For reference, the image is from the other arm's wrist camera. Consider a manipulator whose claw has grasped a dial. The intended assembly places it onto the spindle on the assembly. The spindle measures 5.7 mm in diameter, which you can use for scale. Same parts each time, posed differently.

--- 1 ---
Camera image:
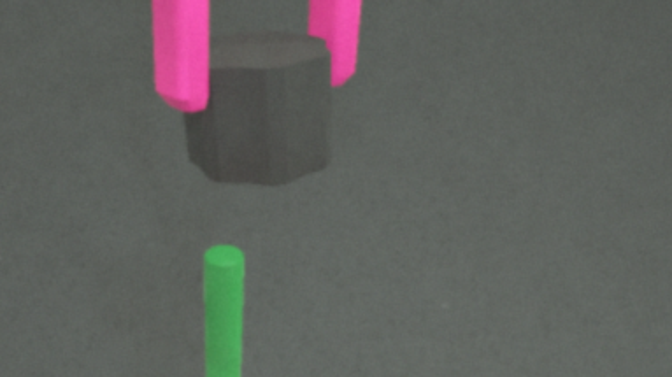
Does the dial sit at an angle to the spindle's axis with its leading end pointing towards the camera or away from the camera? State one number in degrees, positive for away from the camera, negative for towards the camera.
+2

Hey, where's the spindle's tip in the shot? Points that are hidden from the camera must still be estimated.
(224, 253)

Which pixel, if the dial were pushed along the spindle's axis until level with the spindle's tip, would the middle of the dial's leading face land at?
(258, 238)

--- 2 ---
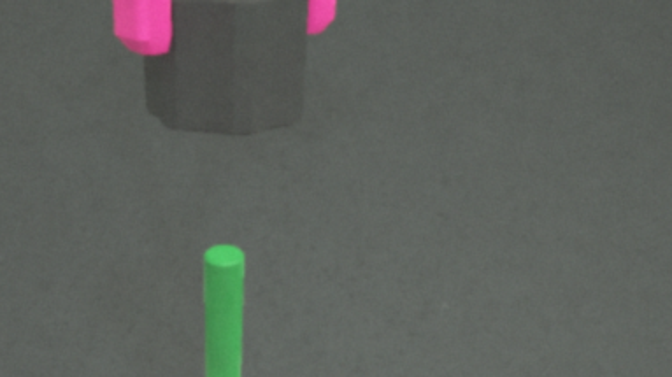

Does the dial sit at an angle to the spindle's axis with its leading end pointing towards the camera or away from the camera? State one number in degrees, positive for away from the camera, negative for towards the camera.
0

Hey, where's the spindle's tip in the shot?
(224, 253)

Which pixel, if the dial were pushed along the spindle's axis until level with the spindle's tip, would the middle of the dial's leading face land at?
(224, 253)

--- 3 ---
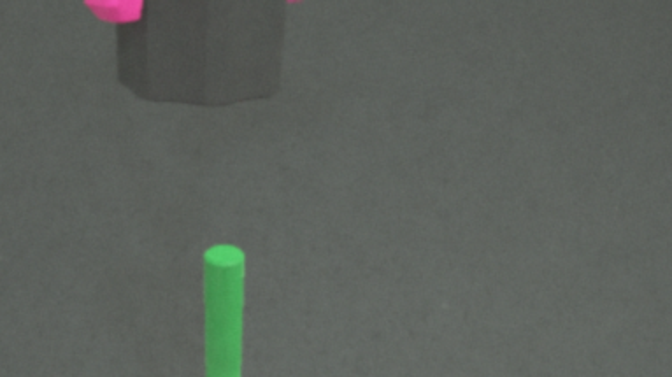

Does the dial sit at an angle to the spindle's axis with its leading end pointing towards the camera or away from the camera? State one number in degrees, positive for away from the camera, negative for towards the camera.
+1

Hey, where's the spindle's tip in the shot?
(224, 253)

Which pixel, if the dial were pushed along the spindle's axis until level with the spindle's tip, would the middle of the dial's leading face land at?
(202, 260)

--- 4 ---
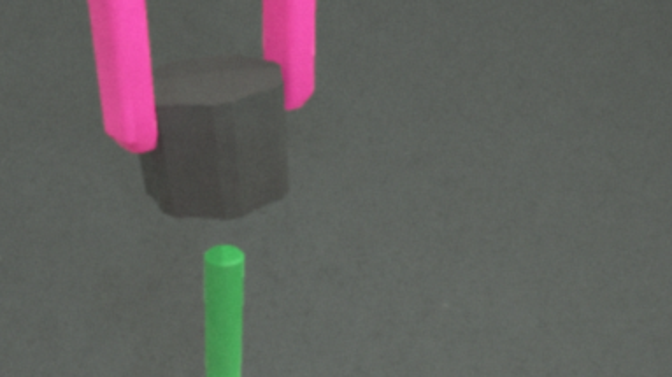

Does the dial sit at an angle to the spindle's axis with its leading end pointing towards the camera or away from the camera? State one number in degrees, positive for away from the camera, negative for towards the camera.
+4

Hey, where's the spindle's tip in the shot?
(224, 253)

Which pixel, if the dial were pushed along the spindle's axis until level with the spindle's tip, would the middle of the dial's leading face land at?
(218, 249)
